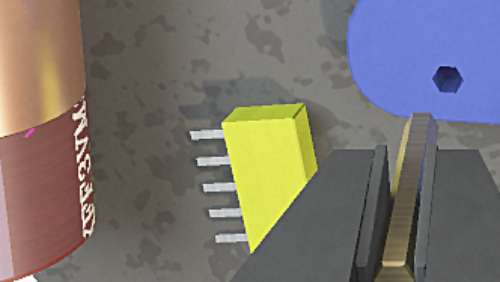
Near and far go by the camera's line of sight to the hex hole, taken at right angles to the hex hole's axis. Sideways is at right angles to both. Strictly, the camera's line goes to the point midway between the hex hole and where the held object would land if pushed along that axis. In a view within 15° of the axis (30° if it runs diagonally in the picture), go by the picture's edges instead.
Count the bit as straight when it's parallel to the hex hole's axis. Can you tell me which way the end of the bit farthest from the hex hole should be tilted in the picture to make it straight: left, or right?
Left

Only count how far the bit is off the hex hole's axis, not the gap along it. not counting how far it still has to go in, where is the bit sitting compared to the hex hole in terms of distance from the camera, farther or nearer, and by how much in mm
nearer, 1.4 mm

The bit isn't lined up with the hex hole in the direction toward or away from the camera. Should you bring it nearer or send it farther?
Farther

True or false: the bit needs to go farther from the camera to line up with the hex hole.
True

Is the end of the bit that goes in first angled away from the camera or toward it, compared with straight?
away

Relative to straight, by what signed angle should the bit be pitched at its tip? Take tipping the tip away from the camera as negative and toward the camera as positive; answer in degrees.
+3.6°
